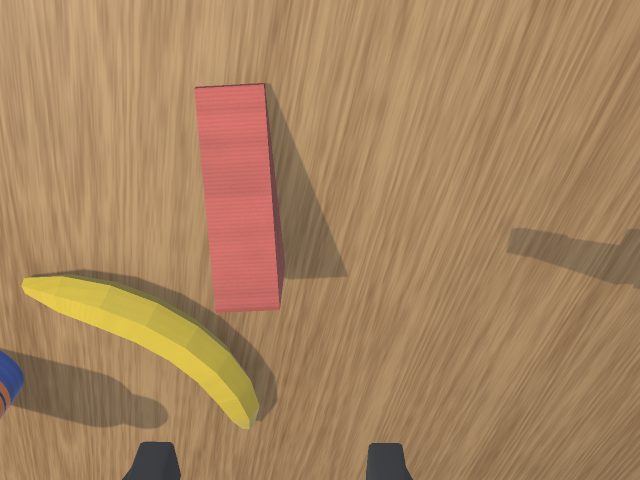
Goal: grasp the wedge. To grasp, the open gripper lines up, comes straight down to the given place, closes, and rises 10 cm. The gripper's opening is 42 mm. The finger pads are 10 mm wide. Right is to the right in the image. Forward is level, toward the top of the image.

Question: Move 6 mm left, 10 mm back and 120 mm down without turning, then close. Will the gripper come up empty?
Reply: Yes

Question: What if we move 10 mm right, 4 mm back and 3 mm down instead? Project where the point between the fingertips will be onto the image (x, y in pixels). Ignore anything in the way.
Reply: (319, 457)

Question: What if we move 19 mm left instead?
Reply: (185, 459)

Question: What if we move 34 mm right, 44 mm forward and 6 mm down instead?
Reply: (444, 283)

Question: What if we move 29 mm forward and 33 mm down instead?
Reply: (278, 268)
